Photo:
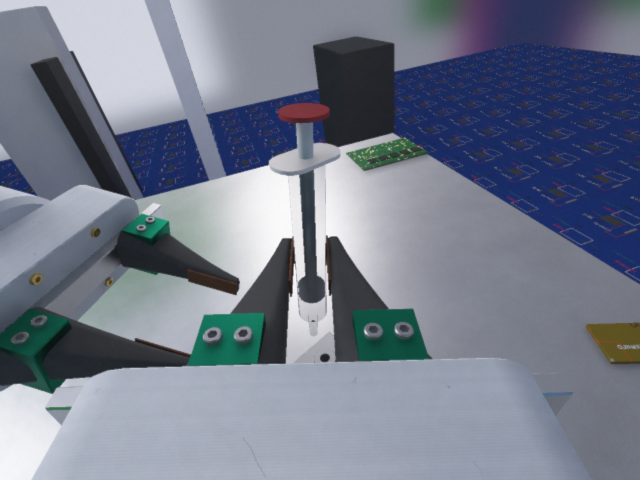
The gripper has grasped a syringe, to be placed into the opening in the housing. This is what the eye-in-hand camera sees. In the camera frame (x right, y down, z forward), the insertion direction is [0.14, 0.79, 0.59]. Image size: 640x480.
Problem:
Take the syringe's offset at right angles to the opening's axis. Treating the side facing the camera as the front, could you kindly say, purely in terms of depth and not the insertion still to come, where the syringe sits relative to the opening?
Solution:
Behind it

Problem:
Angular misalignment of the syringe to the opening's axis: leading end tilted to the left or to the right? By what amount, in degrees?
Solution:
Left, 7 degrees

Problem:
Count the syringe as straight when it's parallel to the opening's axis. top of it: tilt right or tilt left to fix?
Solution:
left

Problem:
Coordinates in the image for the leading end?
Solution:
(313, 333)

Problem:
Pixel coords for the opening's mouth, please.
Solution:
(324, 357)

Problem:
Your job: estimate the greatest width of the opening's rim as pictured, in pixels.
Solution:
10 px

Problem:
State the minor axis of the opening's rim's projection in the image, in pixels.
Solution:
9 px

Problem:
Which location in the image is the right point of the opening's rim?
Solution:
(329, 356)

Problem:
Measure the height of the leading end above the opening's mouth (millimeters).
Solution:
16.0 mm

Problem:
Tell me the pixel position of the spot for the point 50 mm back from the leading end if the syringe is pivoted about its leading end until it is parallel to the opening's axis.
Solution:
(296, 255)

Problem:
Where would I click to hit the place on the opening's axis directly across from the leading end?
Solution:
(320, 338)

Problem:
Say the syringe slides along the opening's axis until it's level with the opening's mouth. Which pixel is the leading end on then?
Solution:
(318, 352)
